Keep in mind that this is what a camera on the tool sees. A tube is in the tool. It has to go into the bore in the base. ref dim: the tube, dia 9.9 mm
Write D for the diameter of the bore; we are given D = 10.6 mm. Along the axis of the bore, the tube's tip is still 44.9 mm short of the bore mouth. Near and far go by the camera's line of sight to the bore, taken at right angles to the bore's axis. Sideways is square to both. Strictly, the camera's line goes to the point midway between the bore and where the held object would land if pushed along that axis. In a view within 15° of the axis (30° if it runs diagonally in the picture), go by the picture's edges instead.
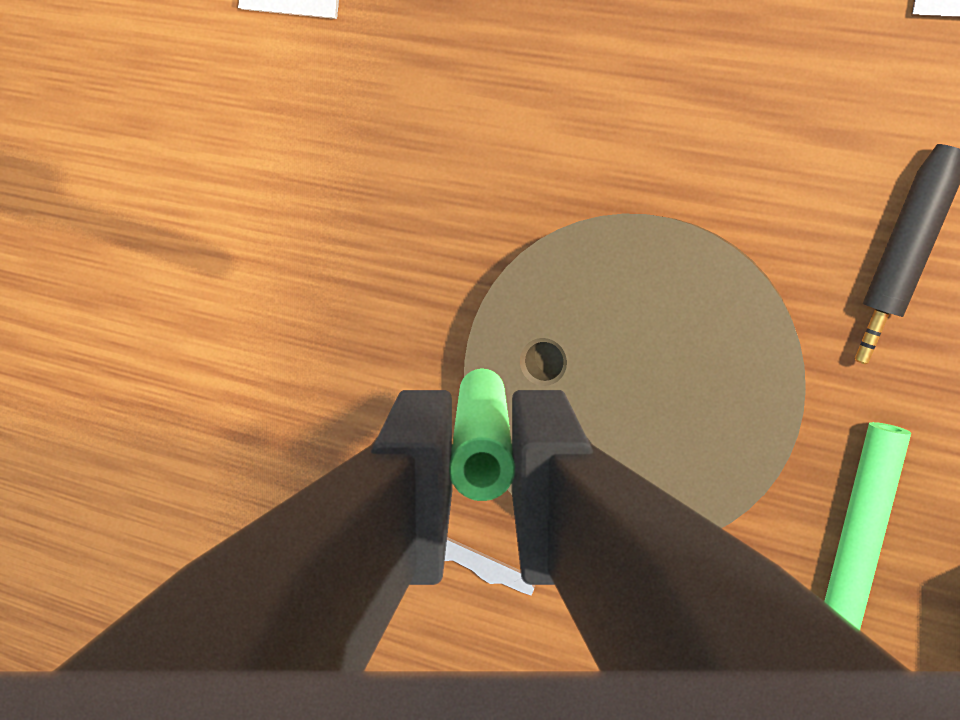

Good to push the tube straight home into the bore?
No. Swing the tube's back end 9.5° up in the image and 14.8° away from the camera, pivoting on its tip. Shift the tube 1.5 mm down in the image and 2.6 mm toward the camera. Then guide it straight in.

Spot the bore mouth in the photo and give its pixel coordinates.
[543, 362]

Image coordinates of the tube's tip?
[481, 390]

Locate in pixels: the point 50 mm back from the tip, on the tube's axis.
[481, 447]

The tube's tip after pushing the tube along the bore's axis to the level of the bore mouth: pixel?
[532, 361]
